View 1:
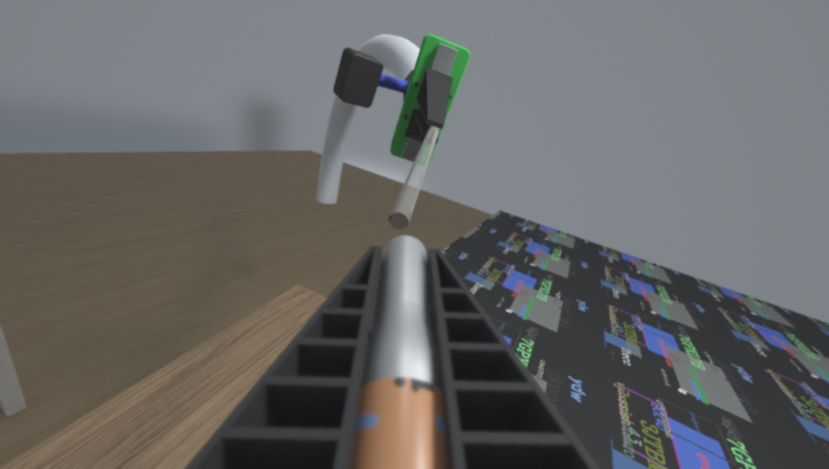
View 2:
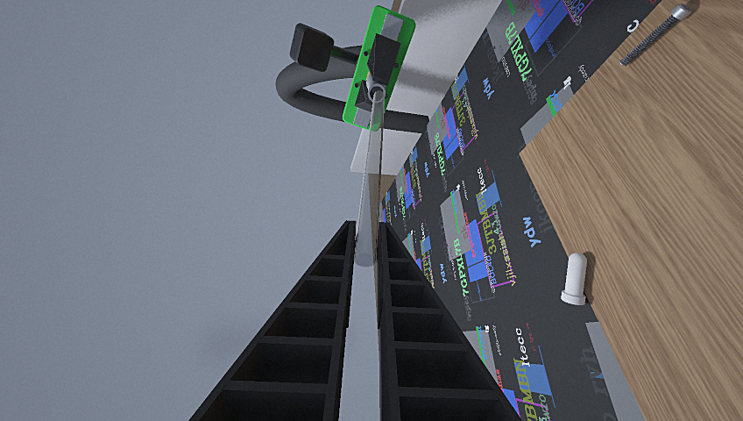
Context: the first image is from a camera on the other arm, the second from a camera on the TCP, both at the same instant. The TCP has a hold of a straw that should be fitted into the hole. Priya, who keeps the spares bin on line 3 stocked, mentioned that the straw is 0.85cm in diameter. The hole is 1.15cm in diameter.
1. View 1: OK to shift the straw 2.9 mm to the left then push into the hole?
Not yet. That move goes the wrong way. Swing the straw's tail end 9.1° to the left, pivoting on its leading end. Shift the straw 2.9 mm to the right. Then guide it straight in.
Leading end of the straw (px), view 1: x=398, y=221
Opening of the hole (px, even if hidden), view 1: x=404, y=253
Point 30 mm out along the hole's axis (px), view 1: x=405, y=212
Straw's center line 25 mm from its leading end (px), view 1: x=408, y=196
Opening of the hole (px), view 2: x=376, y=93
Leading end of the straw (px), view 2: x=379, y=96
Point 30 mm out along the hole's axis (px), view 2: x=377, y=101
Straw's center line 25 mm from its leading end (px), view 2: x=378, y=109
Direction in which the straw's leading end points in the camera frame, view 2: [0.05, -0.66, 0.75]
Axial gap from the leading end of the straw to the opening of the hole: 23.5 mm
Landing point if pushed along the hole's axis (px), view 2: x=378, y=90
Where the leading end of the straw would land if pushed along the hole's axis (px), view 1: x=396, y=254
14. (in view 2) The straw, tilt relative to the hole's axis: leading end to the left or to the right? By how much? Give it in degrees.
Right, 2.6°
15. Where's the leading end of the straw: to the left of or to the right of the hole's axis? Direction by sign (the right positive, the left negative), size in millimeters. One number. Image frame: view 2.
1.7
